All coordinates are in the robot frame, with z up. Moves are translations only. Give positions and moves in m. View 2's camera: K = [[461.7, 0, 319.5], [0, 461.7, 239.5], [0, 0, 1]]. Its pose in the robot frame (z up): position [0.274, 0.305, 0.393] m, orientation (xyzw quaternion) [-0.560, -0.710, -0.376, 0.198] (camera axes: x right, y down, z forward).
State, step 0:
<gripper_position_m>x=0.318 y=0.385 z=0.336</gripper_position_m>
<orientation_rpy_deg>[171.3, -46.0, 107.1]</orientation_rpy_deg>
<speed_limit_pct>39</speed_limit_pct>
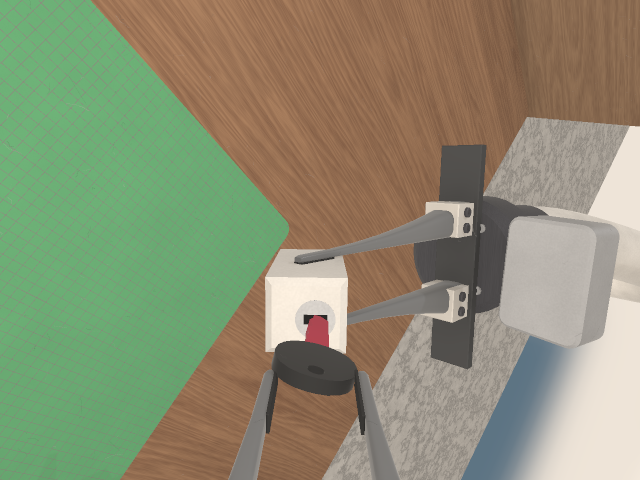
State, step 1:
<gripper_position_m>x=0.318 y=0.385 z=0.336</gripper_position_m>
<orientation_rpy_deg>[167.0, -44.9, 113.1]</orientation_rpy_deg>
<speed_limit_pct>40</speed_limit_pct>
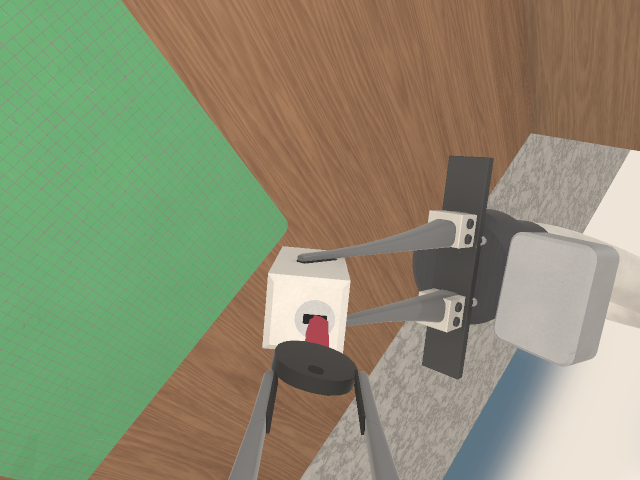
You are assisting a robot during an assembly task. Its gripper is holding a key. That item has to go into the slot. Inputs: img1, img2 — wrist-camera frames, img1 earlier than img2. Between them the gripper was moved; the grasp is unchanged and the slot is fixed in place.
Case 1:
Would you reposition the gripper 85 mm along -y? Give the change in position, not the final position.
x=0.000 y=-0.085 z=0.000
